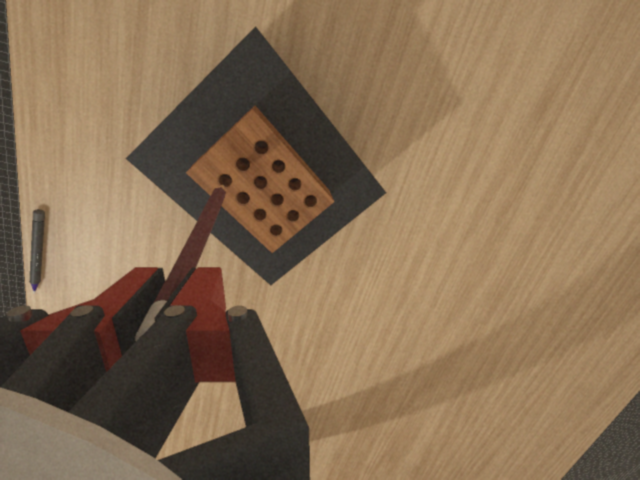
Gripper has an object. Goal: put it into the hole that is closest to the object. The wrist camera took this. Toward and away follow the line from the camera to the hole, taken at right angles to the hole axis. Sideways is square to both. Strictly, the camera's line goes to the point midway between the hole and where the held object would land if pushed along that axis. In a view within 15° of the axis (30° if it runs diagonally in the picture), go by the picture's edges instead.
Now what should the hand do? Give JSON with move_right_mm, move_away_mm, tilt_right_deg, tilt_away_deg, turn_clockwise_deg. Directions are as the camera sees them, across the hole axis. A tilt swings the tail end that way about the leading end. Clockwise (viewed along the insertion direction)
{"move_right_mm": -0.1, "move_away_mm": -0.2, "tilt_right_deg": 0, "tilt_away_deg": 0, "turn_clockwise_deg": 0}
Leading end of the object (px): (223, 185)
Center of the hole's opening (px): (225, 180)
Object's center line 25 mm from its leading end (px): (217, 198)
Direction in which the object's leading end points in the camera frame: [-0.11, -0.44, 0.89]
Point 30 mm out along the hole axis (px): (218, 195)
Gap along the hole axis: 9 mm
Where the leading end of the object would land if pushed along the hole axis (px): (225, 181)
